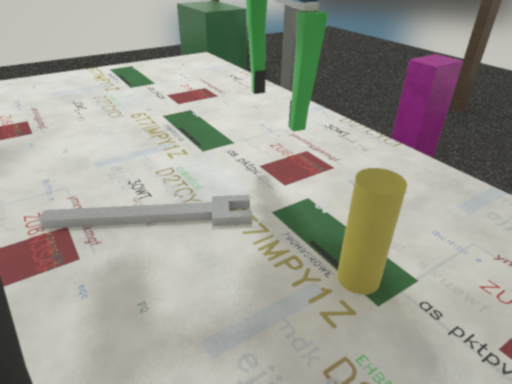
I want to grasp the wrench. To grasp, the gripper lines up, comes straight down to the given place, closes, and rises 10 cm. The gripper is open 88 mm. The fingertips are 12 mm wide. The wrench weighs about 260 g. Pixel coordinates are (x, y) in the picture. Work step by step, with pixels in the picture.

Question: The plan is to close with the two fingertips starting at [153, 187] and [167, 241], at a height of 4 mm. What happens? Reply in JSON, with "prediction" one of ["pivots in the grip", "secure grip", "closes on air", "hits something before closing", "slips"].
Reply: Way in: clear.
The fingers overlap it by 5 mm from their tips.
Width at the pads: 18 mm
Once gripped, the pads press on it about 5° from head-on.
Weight: about 260 g
Center of mass: [158, 213], 1 mm horizontally from the middle of where it's gripped
The pads can hold that.
Answer: {"prediction": "secure grip"}
